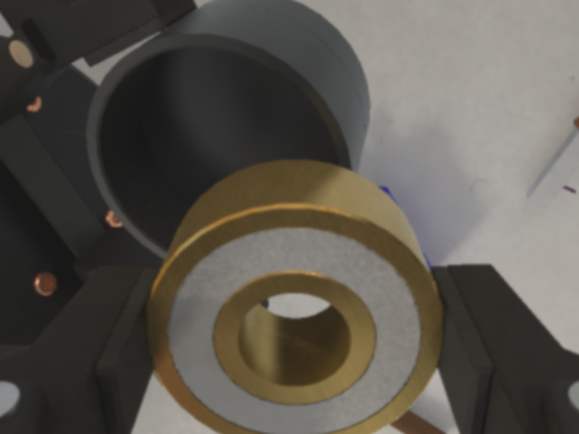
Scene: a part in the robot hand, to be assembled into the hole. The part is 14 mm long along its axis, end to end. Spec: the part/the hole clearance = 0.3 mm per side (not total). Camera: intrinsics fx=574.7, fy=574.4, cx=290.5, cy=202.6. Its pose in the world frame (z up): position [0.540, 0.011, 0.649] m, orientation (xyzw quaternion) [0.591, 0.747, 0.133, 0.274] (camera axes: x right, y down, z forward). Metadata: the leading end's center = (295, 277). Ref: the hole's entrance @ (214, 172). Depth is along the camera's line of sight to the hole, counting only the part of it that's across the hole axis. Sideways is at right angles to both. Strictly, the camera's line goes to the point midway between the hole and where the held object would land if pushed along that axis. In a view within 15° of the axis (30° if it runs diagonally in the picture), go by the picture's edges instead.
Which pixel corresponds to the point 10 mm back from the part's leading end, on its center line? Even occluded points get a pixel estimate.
(294, 323)
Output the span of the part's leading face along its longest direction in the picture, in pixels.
251 px
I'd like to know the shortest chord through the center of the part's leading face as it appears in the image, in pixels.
216 px
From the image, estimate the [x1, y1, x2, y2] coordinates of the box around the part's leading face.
[171, 159, 420, 377]
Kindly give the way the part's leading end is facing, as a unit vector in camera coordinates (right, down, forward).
[0.01, -0.40, 0.92]
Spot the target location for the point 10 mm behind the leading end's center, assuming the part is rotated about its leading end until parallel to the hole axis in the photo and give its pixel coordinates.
(277, 331)
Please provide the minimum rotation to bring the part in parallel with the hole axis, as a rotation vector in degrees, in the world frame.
[10, 10, 0]
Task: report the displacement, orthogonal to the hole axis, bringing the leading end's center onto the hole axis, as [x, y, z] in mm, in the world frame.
[-9.0, -13.9, 0.3]
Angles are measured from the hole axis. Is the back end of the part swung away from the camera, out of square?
No
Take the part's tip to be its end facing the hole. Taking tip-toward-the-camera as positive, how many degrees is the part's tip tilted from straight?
-12 degrees
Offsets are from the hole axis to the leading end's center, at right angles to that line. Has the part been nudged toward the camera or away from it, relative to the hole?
Away from it
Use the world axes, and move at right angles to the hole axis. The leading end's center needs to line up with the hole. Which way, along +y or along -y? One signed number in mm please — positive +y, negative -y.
-14
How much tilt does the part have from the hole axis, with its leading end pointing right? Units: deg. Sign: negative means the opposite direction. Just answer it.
-7
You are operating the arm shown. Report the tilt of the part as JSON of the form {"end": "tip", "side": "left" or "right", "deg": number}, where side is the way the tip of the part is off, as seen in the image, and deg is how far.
{"end": "tip", "side": "left", "deg": 7}
